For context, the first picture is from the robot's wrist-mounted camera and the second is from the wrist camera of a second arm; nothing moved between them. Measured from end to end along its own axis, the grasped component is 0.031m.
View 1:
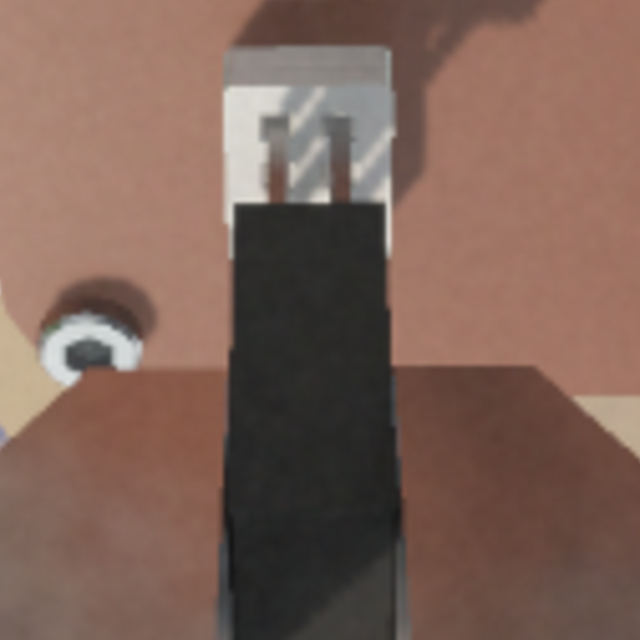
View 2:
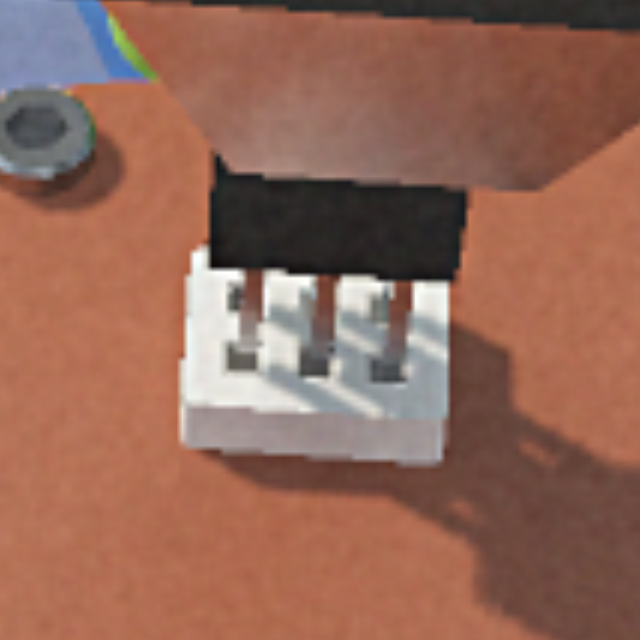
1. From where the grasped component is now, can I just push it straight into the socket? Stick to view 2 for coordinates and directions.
Yes. It's lined up and straight, so push it straight in.
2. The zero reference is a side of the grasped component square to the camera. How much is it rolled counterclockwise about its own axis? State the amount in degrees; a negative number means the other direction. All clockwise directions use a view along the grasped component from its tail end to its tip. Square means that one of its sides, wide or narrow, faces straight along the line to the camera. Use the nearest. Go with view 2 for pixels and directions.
+3.5
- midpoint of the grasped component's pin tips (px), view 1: [308, 186]
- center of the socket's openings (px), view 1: [308, 176]
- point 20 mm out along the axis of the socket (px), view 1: [310, 424]
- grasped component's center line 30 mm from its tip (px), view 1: [313, 582]
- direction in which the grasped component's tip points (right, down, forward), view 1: [-0.02, -0.69, 0.72]
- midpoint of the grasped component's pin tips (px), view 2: [321, 318]
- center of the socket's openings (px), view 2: [317, 332]
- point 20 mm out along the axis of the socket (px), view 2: [344, 53]
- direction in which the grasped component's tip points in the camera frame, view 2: [-0.03, 0.77, 0.64]
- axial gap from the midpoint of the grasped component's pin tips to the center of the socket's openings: 0.0011 m
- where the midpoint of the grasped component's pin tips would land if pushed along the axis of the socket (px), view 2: [320, 332]
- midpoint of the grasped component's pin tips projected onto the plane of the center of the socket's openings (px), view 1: [308, 174]
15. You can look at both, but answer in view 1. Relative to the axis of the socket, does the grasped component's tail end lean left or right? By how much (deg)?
right, 0.1°
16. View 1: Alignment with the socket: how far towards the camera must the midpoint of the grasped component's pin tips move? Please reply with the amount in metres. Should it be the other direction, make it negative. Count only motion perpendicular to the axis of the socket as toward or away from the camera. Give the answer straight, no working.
-0.0002
